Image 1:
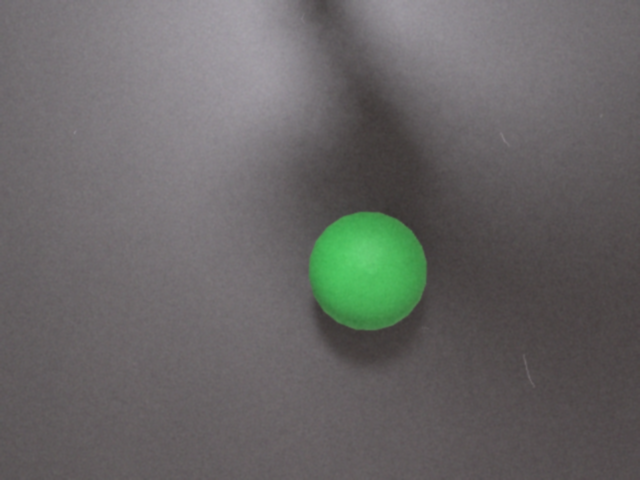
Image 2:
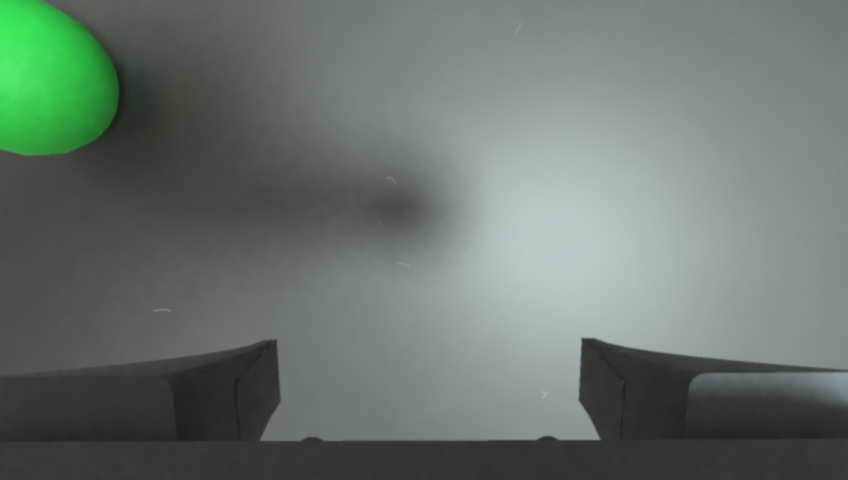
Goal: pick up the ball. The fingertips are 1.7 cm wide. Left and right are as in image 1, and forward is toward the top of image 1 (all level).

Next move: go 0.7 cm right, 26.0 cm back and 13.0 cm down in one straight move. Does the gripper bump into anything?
Yes.
